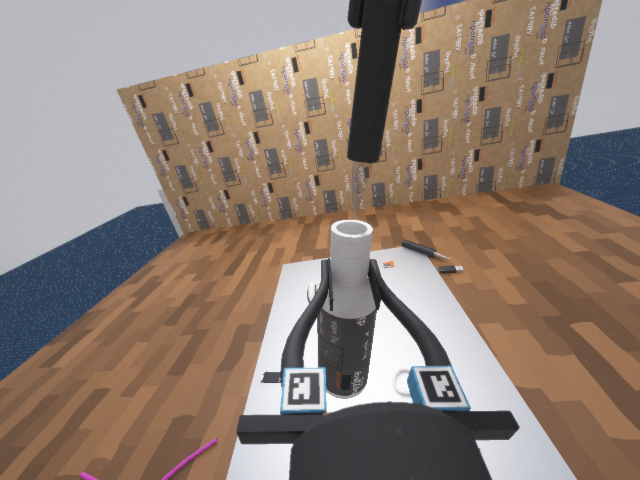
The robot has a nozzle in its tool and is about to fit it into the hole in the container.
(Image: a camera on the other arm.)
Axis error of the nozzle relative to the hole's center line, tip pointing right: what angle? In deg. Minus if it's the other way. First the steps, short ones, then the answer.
Tip at (354, 217)
50 mm back along its center line: (367, 126)
If it were straight, that would be at (360, 126)
The difference has a component of 7.0 px right
At about 1.98 px/mm, that's 7.0 / 1.98 = 3.5 mm
Its back end leans asin(3.5 / 50) = 4° that way, so its tip points left
Answer: -4
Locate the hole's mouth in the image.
(351, 227)
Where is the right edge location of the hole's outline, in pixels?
(367, 228)
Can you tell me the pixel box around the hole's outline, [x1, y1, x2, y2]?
[336, 221, 367, 234]
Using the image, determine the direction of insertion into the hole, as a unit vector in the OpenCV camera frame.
[0.00, 0.89, 0.46]
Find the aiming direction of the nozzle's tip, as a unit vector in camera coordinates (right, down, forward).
[-0.08, 0.89, 0.44]
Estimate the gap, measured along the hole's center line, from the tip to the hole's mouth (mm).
5.4 mm
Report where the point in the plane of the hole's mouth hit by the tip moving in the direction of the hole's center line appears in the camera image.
(353, 225)
